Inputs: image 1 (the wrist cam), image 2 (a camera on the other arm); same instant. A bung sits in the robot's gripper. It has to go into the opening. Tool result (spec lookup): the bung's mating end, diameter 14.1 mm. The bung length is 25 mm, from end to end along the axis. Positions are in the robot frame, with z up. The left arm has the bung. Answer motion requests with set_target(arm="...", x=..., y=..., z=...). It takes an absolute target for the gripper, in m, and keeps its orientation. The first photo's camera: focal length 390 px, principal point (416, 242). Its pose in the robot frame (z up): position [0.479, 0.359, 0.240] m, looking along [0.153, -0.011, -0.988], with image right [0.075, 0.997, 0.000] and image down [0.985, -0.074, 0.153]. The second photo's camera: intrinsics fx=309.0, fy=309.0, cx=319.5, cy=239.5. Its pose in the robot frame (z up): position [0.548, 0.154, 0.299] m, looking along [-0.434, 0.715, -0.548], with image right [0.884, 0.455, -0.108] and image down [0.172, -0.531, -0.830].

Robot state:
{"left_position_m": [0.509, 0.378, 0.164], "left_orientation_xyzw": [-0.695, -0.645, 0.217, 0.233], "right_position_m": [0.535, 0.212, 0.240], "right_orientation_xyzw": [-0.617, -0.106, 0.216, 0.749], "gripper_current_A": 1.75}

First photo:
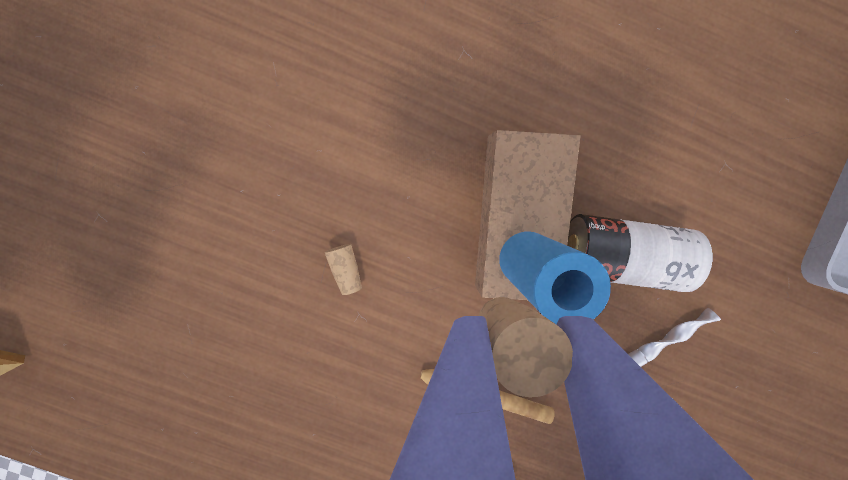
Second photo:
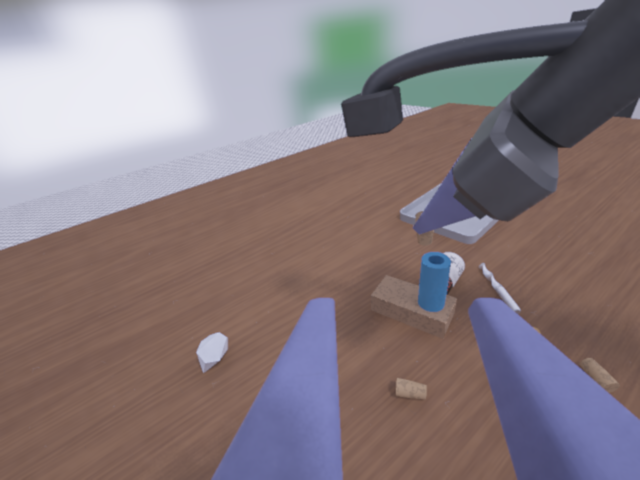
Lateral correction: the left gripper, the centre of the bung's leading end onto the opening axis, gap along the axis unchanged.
set_target(arm="left", x=0.516, y=0.412, z=0.164)
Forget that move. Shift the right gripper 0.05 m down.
set_target(arm="right", x=0.535, y=0.212, z=0.190)
